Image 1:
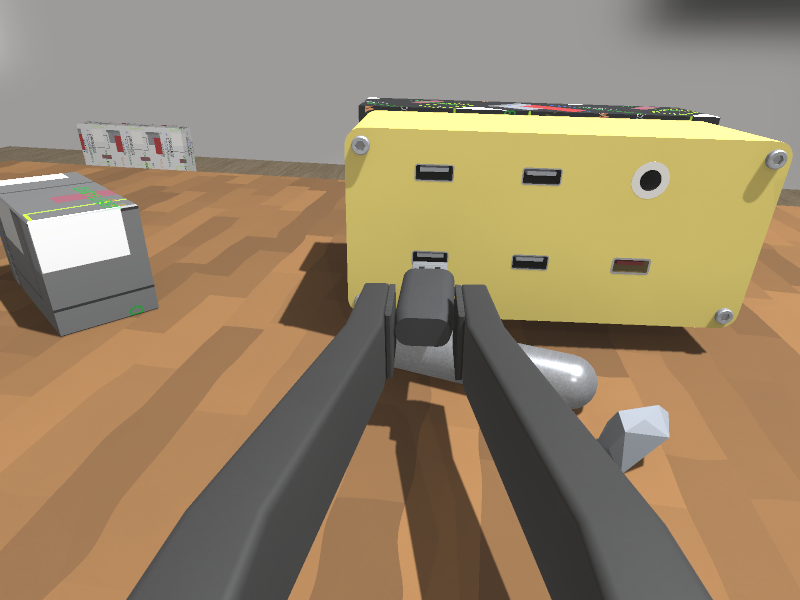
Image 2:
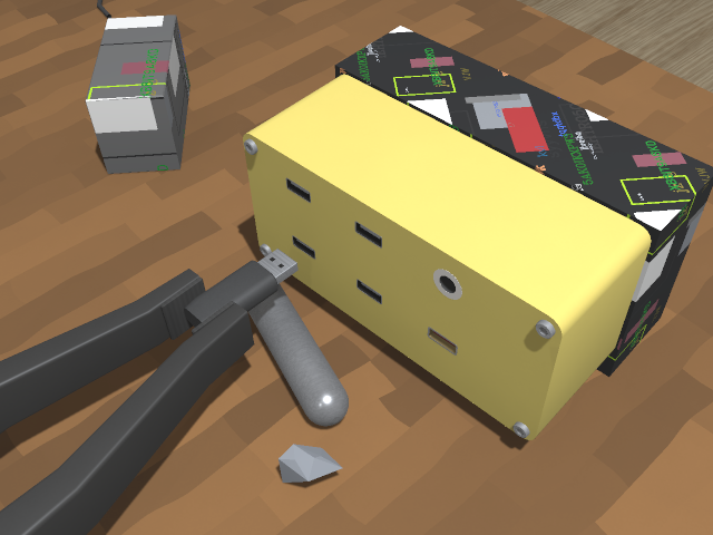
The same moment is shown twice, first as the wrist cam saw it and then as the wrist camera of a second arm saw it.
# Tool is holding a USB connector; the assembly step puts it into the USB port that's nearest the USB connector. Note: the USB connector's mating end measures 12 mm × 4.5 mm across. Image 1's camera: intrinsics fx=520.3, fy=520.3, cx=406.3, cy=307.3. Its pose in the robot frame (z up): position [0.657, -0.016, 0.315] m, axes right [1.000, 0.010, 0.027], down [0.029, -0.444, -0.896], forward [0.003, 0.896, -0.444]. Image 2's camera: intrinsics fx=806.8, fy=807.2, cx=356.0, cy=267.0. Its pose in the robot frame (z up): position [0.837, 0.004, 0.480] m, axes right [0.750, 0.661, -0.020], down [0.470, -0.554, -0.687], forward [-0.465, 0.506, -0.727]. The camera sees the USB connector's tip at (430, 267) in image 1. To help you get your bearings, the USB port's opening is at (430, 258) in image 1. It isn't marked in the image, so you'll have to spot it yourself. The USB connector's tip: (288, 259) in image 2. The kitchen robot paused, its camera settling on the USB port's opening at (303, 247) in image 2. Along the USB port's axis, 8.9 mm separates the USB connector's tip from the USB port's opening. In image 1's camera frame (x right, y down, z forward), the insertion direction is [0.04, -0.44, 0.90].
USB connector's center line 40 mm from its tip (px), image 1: (424, 322)
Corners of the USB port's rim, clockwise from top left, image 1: (413, 251), (447, 252), (446, 265), (412, 264)
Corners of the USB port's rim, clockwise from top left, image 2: (292, 235), (314, 250), (314, 258), (293, 244)
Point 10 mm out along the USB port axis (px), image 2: (286, 260)
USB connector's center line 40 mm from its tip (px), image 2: (208, 314)
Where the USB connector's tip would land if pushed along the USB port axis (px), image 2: (304, 247)
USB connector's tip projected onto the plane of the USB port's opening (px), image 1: (430, 258)
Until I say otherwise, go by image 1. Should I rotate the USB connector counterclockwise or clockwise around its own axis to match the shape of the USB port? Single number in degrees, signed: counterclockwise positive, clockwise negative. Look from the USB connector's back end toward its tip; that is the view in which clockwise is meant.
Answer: -2
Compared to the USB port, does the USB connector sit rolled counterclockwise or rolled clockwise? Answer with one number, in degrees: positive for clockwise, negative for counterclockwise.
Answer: -2
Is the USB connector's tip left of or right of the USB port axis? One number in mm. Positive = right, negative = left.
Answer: 0
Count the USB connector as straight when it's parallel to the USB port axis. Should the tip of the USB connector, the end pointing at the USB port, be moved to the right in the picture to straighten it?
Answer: No
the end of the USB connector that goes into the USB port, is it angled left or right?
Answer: right
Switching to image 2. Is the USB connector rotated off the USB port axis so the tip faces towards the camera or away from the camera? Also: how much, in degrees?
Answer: Towards, 2 deg
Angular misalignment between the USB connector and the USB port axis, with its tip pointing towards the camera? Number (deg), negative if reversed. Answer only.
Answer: 2
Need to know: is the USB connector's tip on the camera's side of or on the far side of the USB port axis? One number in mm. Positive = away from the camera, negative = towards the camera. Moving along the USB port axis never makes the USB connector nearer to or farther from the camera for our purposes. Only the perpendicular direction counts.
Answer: 0
